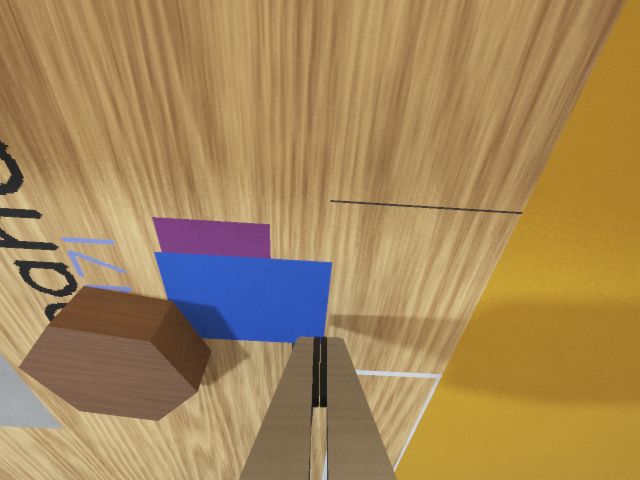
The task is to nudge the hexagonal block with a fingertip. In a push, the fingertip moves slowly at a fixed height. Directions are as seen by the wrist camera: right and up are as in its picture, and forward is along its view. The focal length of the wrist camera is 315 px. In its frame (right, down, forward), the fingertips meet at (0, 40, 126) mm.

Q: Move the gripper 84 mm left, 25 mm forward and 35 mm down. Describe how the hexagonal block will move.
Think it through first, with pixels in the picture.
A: The push goes from (320, 341) to (144, 397).
In the picture, it goes mostly left.
The center of mass is at (123, 358). Projected to the push's height, it's at (120, 364).
The push's line passes below the center of mass.
Pushing left, below the center of mass, turns it clockwise.
Answer: It slides, and turns clockwise by about 50° (seen from above).

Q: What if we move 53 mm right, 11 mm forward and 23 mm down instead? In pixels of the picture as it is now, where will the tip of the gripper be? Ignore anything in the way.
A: (442, 386)

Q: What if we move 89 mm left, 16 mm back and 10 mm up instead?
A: (63, 326)

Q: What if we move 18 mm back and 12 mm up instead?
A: (320, 323)
